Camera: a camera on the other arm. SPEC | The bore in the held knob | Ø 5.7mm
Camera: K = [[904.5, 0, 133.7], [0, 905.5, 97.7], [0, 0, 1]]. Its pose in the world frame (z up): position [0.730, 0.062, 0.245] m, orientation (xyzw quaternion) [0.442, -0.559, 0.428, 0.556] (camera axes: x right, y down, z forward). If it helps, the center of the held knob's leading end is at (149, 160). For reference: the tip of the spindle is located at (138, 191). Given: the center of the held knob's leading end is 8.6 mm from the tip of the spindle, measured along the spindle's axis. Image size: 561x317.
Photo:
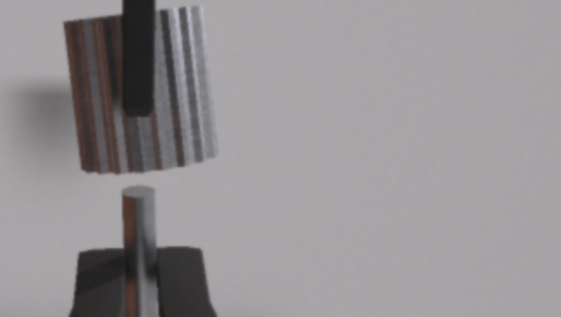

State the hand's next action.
Swing the held knob's tail end 5.0° right and 9.3° toward the camera, pivoting on its leading end. Move the held knob 1.8 mm left and 11.1 mm away from the camera. Then slide it straight on.
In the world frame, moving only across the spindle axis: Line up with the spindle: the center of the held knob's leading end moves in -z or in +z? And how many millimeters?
-z, 2.0 mm
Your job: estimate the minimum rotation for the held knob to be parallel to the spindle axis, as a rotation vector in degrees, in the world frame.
[0, -5, 9]
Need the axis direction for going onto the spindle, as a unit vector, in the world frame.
[-1.00, 0.00, 0.04]
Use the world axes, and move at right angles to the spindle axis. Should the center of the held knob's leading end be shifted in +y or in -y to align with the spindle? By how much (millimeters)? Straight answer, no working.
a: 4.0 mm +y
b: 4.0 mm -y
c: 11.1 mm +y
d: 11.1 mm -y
d
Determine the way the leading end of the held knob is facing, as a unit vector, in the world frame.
[-0.98, 0.16, 0.13]
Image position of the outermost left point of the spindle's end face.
(121, 191)
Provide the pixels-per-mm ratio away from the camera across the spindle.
2.2
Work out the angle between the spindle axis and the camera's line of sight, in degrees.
70.1°
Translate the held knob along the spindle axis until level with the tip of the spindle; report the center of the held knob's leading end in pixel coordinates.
(151, 216)
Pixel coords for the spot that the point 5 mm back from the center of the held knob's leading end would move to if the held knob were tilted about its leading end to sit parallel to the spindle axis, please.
(148, 127)
